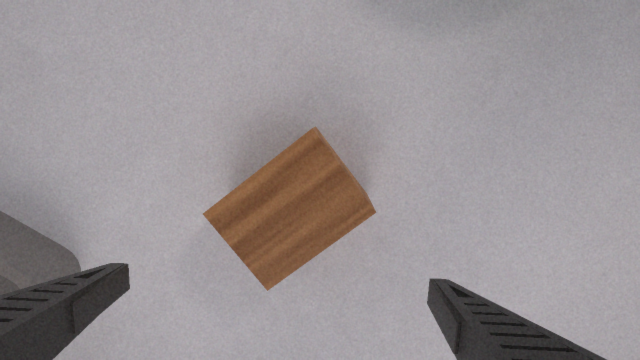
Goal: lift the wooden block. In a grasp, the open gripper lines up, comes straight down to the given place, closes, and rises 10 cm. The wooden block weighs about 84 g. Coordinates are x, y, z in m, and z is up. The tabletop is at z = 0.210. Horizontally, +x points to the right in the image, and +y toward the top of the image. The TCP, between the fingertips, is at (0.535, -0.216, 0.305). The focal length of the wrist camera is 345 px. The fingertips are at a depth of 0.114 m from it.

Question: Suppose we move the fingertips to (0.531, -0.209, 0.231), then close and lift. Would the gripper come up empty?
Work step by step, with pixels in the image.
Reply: Open fingertips: (198, 203) and (382, 211)
Their height above the table: 0.021 m
Way in: clear.
The fingers overlap it by 0.022 m from their tips.
Width at the pads: 0.081 m
Once gripped, the pads press on it about 15° from head-on.
Weight: about 84 g
Center of mass: (293, 202), 0.003 m horizontally from the middle of where it's gripped
The pads can hold that.
Answer: No

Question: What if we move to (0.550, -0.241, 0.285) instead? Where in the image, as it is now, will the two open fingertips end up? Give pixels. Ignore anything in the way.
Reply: (201, 312) and (449, 325)

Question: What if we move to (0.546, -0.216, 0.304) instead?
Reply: (164, 275) and (461, 290)
